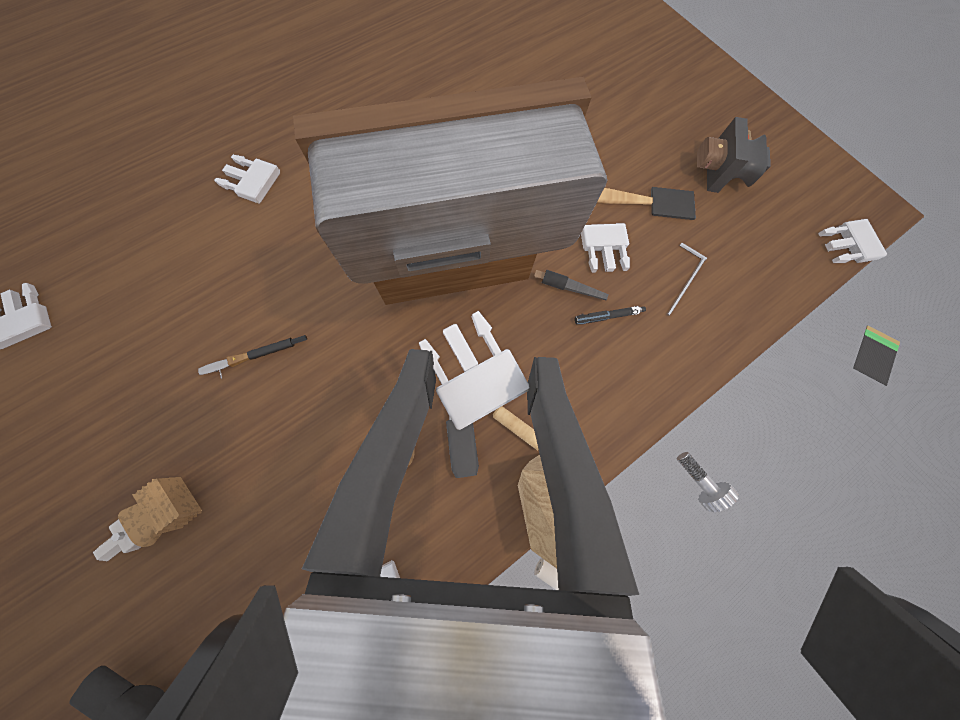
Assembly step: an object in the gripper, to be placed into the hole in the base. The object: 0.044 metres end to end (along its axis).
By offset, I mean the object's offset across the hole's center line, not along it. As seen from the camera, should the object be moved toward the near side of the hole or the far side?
near

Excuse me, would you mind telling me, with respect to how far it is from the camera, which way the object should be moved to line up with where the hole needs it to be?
Nearer the camera

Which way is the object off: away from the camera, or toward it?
away

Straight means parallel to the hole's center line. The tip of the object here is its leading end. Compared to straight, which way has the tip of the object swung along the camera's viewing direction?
Toward the camera

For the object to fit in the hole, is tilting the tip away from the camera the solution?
Yes

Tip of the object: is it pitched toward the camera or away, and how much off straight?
Toward, 11°

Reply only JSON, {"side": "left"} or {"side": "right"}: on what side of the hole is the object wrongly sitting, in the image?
{"side": "left"}

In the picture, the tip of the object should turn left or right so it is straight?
right

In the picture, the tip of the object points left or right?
left
